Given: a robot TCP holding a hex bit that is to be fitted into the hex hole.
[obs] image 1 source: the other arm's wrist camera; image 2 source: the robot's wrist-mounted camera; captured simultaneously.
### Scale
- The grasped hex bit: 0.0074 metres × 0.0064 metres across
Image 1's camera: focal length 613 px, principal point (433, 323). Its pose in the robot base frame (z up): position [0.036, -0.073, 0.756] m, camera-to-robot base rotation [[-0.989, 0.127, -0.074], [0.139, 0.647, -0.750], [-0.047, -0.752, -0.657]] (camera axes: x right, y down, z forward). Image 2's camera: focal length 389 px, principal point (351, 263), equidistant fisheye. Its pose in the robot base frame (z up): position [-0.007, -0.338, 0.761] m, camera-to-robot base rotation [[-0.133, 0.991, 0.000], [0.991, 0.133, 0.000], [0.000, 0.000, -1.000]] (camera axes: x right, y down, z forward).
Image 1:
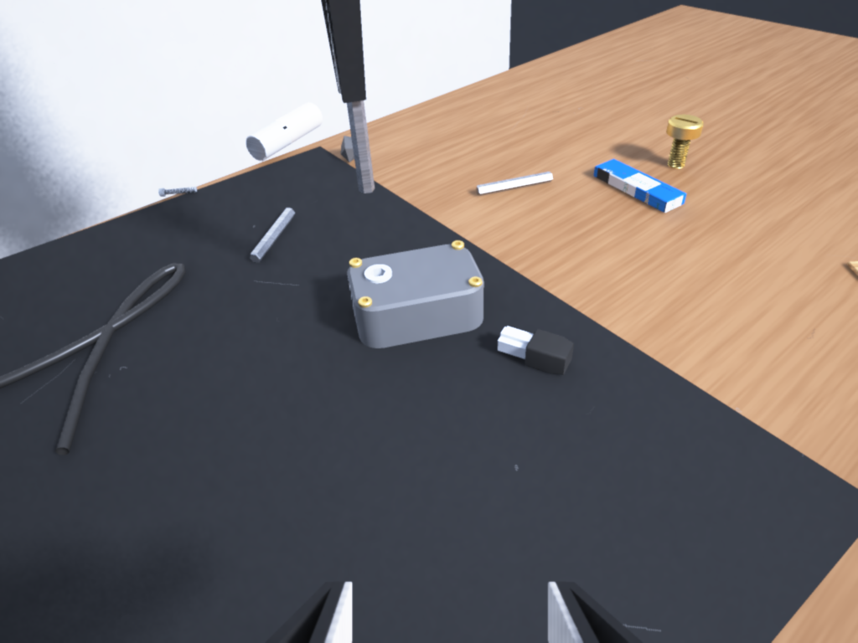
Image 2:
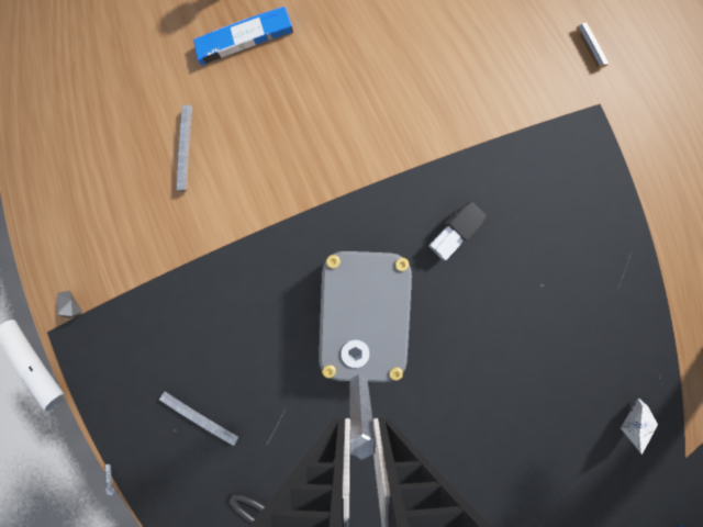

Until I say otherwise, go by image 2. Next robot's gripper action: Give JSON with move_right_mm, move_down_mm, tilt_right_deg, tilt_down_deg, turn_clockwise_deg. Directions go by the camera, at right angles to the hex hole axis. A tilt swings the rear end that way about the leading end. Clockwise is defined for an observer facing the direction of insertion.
{"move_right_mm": -0.8, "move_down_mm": -0.2, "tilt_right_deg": 0, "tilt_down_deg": 0, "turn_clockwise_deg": 2}
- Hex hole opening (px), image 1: (378, 272)
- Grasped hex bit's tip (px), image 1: (366, 190)
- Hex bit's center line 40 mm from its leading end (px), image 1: (355, 104)
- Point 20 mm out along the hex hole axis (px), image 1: (373, 239)
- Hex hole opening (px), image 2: (355, 354)
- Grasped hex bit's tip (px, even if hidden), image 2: (358, 383)
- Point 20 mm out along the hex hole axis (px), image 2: (355, 364)
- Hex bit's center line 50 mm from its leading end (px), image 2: (362, 439)
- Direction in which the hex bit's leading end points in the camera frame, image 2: [0.00, 0.00, 1.00]
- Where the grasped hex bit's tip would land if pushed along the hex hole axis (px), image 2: (356, 354)
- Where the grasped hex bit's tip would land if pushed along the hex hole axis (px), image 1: (377, 273)
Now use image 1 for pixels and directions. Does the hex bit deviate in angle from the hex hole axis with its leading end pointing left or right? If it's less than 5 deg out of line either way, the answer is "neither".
neither
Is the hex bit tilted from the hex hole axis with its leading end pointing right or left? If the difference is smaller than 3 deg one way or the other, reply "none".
none
